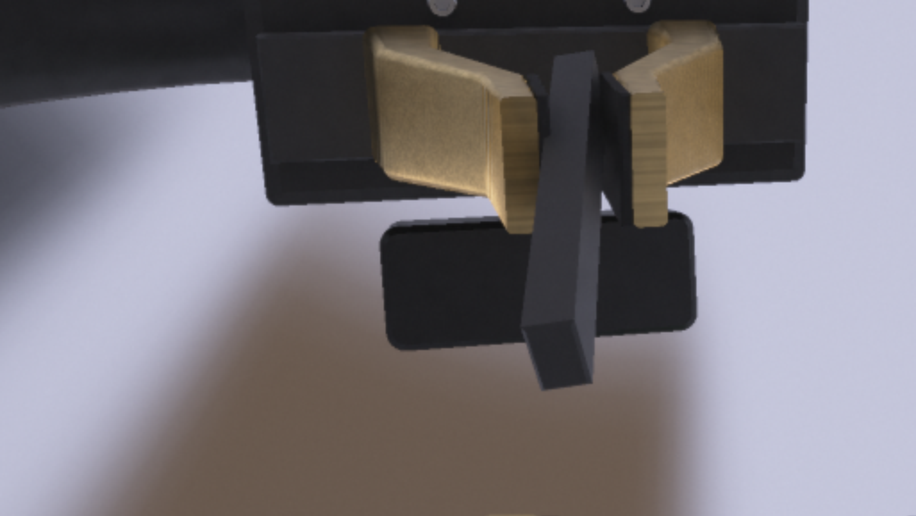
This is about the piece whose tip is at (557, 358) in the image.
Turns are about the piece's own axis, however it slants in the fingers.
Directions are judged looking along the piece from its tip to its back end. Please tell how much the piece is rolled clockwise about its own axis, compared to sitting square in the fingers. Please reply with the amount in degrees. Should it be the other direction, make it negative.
-13
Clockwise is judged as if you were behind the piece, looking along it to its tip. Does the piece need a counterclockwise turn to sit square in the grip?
Yes
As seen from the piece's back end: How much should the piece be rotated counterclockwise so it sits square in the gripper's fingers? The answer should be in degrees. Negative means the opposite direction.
13
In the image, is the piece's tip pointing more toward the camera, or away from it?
Toward
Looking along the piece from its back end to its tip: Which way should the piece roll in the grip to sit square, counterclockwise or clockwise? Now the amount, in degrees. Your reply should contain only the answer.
13° counterclockwise
